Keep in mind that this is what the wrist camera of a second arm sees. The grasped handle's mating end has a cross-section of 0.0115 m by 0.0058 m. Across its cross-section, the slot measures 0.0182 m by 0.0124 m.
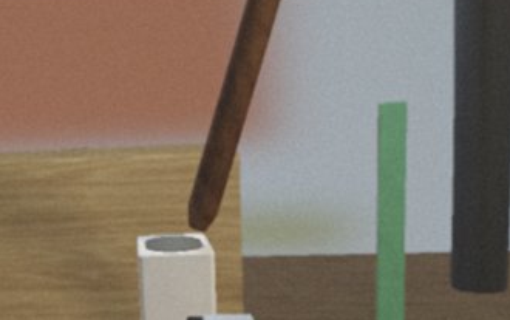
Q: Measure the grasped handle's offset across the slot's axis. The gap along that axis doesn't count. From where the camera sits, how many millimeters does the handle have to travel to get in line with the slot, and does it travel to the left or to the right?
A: 5 mm, to the left
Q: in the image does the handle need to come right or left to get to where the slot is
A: left
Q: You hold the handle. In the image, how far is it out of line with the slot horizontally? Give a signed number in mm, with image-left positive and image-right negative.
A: -5 mm
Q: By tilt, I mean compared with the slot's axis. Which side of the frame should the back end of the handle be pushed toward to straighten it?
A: Left
